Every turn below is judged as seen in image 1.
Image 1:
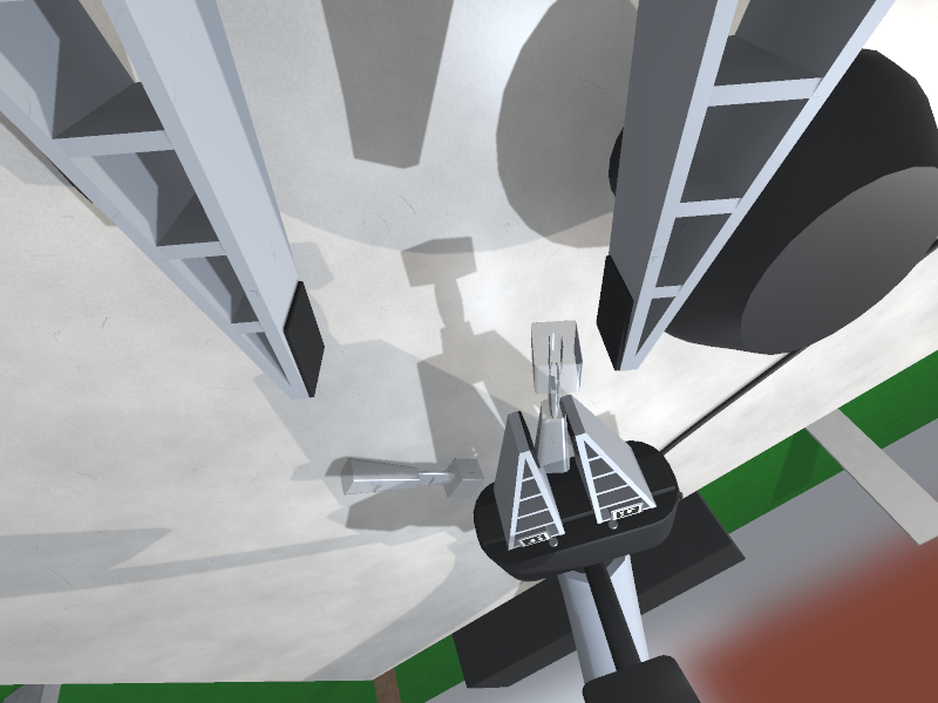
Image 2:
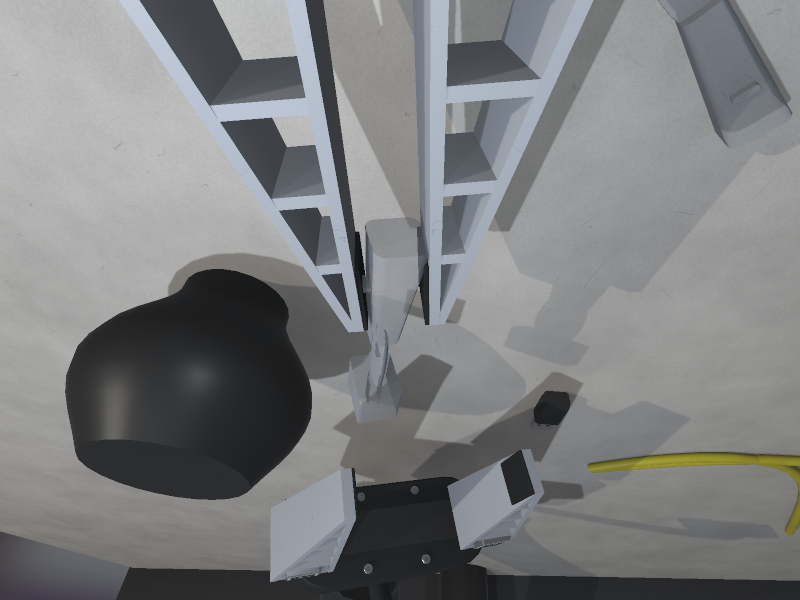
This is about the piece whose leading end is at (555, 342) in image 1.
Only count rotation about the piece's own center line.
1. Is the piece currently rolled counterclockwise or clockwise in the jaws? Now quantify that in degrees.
11 degrees clockwise

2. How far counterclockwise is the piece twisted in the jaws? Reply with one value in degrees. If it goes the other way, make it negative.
-11
